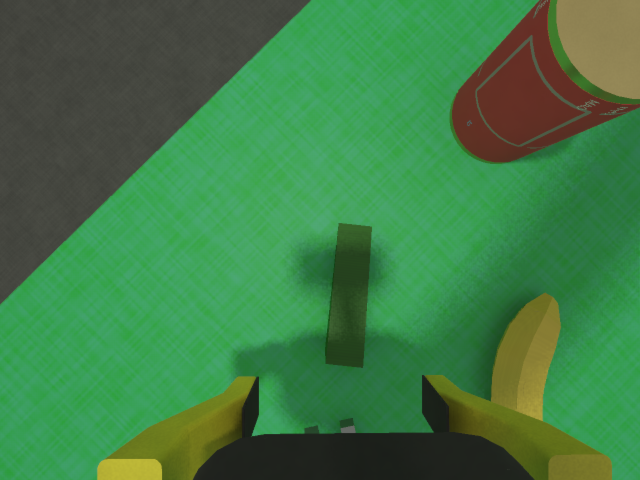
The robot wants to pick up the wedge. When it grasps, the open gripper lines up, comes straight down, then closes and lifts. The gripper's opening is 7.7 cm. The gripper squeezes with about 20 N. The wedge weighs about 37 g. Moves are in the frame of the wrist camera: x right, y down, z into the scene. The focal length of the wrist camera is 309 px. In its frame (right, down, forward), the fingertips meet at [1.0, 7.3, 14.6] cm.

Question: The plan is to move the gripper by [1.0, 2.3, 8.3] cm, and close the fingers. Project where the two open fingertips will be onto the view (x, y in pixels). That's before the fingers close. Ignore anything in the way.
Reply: [293, 370] and [397, 369]

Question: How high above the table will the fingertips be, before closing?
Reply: 1.3 cm

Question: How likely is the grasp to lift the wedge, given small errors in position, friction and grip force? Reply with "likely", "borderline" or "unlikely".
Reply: unlikely

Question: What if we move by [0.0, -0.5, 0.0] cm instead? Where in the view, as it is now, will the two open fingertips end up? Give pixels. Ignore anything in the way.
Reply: [259, 384] and [421, 383]

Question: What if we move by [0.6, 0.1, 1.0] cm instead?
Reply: [275, 386] and [427, 385]
